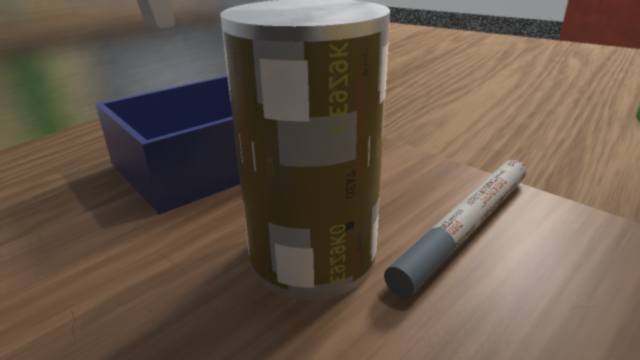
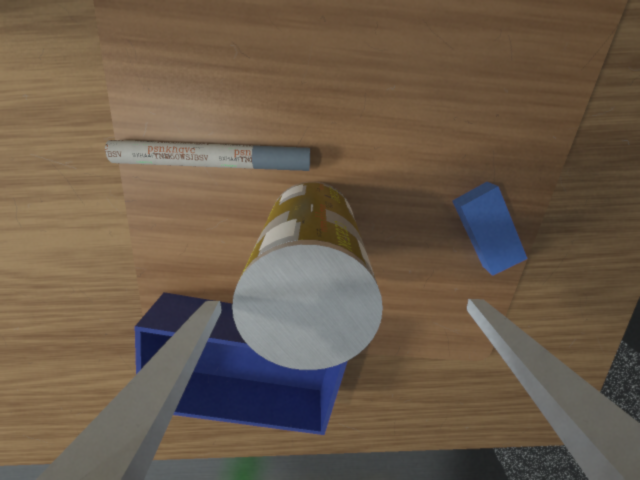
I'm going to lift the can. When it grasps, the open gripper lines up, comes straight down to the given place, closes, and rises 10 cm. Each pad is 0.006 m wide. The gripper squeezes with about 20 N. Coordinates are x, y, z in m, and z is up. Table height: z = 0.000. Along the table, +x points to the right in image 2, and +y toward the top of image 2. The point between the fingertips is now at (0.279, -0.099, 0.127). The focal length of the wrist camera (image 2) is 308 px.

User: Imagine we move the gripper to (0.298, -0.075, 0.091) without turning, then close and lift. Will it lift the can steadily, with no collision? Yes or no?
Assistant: No
